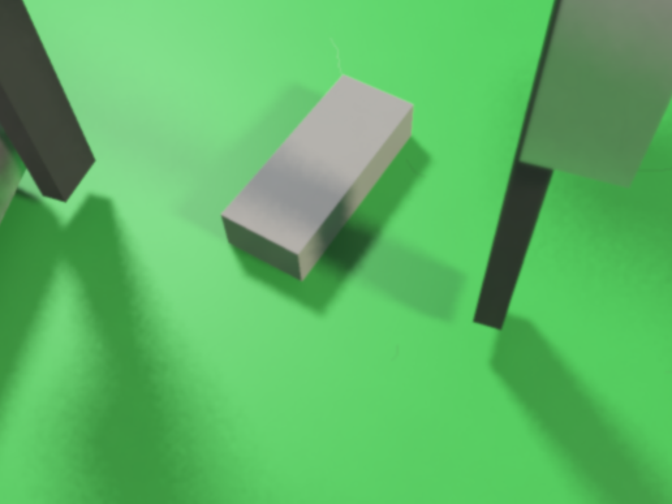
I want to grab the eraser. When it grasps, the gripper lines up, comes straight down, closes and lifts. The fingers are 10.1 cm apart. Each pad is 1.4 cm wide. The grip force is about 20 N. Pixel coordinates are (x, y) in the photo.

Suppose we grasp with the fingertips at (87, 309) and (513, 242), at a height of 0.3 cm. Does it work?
No
